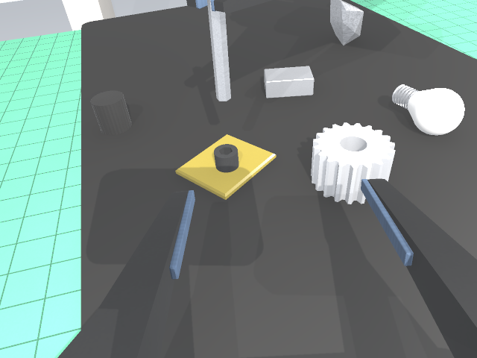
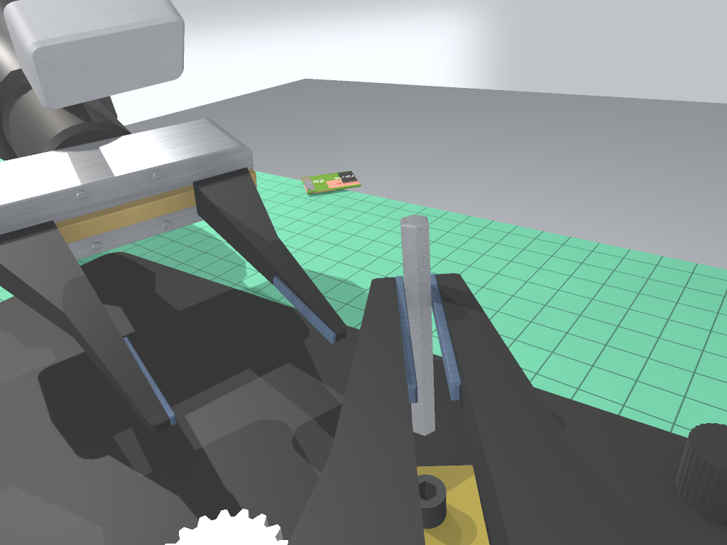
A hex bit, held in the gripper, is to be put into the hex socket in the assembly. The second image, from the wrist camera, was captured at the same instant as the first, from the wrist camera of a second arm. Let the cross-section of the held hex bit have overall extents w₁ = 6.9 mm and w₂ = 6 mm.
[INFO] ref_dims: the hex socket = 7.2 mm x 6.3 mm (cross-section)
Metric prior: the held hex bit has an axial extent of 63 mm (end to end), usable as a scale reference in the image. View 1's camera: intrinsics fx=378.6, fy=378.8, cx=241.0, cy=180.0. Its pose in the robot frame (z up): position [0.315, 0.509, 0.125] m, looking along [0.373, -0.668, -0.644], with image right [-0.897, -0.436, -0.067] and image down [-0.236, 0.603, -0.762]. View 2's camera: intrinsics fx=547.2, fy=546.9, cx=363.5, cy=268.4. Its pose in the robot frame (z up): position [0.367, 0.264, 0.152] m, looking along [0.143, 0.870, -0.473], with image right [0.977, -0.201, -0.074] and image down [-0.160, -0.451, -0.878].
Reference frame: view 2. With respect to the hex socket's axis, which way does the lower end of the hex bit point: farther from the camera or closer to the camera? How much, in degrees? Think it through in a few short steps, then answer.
If it were straight, the hex bit would be seen about 45° from end-on
It's seen about 44° from end-on
Its back end leans 45 - 44 = 1° closer to the camera, so its lower end points farther from the camera
Answer: Farther, 1°
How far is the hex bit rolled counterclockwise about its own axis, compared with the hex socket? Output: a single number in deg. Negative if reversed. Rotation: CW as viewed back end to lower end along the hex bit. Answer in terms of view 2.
2
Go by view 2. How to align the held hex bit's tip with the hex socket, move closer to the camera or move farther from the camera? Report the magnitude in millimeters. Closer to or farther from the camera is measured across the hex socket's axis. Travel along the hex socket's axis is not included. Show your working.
View 2: lower end at (423, 427), hex socket at (425, 490)
View 1: lower end at (223, 98), hex socket at (225, 150)
Let g be the gap along the axis, d the offset away from view 2's camera, and s the offset to the right in view 2
s ≈ -0.1 mm
In view 2 it looks 16.1 mm out along the axis: 0.64 g + 0.77 d = 16.1
In view 1 it looks 24.1 mm out along the axis: 0.82 g - 0.39 d + 0.43 s = 24.1
Solving: g = 28.2 mm, d = -2.6 mm
Answer: Farther, 2.6 mm
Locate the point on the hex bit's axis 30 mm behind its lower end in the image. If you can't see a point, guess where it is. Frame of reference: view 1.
(218, 33)
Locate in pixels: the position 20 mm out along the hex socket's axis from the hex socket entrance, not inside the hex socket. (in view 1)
(221, 116)
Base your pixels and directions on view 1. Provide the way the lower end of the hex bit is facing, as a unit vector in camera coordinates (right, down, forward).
[0.05, 0.77, 0.64]
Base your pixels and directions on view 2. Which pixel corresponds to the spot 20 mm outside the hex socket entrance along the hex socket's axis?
(424, 442)
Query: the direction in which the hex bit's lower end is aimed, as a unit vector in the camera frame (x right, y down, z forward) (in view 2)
[0.09, 0.87, 0.49]
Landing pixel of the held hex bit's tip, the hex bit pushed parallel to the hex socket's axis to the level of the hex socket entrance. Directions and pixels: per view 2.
(425, 497)
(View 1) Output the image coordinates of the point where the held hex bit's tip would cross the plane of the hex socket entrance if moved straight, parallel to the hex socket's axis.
(229, 148)
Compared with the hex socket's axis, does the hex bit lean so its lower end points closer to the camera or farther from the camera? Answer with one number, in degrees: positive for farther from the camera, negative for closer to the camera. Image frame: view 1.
0
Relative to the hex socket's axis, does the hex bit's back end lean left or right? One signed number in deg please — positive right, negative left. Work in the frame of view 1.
1
